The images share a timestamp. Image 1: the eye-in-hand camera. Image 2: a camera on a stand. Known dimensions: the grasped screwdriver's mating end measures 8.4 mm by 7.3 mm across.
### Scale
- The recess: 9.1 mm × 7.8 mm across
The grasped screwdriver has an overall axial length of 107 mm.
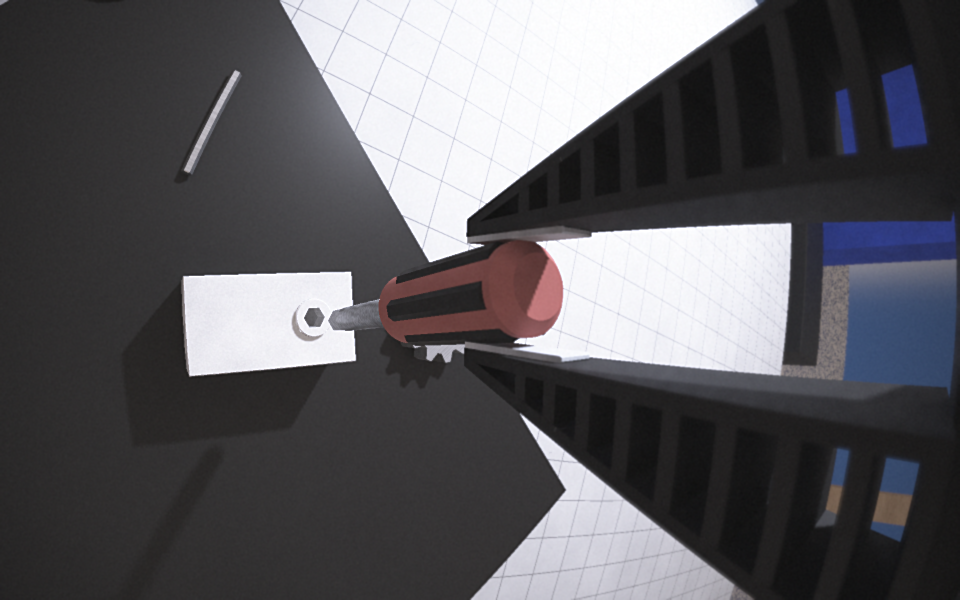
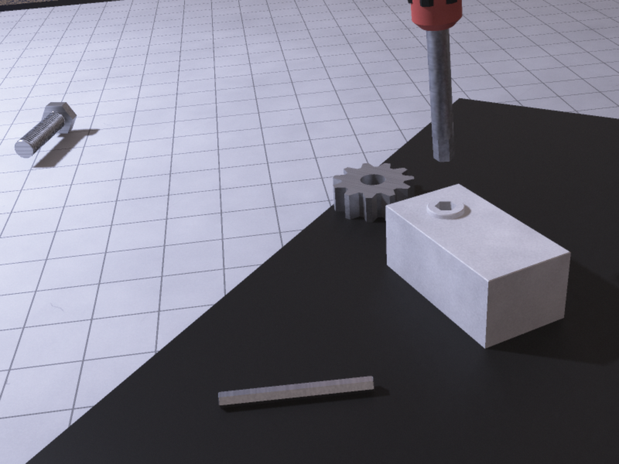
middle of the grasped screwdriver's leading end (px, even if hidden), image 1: x=338, y=320
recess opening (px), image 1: x=314, y=317
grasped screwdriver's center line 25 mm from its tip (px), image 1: x=363, y=316
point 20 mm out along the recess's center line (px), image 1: x=330, y=318
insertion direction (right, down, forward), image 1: [-0.59, 0.02, 0.81]
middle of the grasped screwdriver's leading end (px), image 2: x=444, y=158
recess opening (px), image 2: x=445, y=205
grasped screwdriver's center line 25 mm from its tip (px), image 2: x=441, y=100
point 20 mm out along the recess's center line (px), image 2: x=446, y=161
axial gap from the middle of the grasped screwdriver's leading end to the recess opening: 0.020 m
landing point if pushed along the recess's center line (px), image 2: x=443, y=202
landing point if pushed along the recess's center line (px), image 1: x=321, y=319
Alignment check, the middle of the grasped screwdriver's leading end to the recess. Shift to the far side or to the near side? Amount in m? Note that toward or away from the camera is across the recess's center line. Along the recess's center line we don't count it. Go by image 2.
0.003 m to the near side
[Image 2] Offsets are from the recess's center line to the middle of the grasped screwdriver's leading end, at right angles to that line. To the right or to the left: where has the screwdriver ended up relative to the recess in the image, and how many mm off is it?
To the left, 1 mm
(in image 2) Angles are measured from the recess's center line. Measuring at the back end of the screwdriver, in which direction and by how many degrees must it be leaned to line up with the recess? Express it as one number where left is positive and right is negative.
-3°
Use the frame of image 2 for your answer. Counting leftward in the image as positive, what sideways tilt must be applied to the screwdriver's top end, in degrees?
-3°
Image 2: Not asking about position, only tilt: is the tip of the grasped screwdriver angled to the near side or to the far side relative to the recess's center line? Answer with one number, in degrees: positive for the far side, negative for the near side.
3
